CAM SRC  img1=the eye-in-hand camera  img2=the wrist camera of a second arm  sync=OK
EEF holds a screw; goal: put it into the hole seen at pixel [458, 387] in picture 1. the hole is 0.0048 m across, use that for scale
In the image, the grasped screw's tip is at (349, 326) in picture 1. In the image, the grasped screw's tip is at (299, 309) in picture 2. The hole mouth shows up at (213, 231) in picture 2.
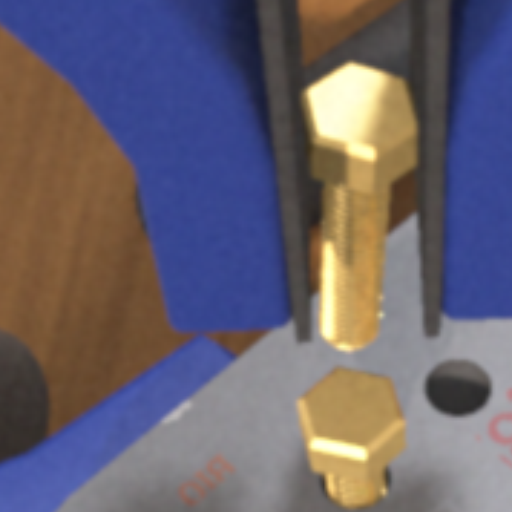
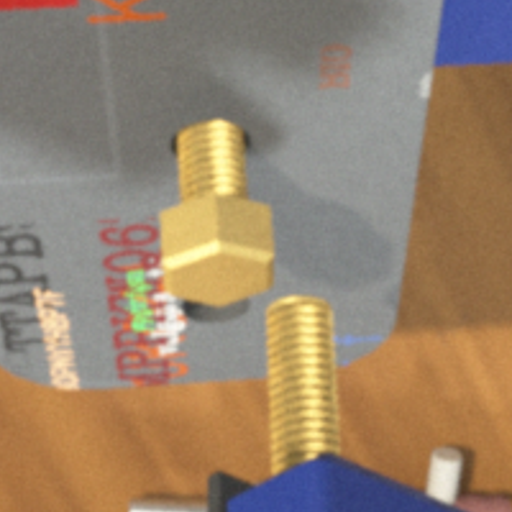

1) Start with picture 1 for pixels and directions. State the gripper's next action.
Swing the screw's back end 4° left, pivoting on its tip. Shift the screw 7.3 mm right and 0.6 mm away from the camera. Then push it straight in.
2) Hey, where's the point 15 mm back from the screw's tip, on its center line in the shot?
(357, 186)
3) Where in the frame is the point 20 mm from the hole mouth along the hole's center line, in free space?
(461, 218)
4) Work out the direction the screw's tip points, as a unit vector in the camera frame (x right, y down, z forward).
[-0.12, 0.56, 0.82]
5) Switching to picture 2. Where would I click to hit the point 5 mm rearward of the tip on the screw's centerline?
(302, 388)
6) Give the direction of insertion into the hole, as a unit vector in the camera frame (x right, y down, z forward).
[-0.09, -0.81, 0.59]
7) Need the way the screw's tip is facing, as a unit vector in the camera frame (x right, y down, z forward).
[-0.05, -0.84, 0.55]
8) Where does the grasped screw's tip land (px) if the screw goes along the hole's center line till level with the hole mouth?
(287, 179)
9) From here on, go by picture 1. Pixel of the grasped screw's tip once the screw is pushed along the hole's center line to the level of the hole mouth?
(354, 397)
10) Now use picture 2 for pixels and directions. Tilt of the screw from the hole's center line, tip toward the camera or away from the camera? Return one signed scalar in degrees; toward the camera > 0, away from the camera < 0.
3
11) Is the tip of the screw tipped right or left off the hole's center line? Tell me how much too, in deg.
2° right
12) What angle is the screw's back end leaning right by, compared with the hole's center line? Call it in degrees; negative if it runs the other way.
-2
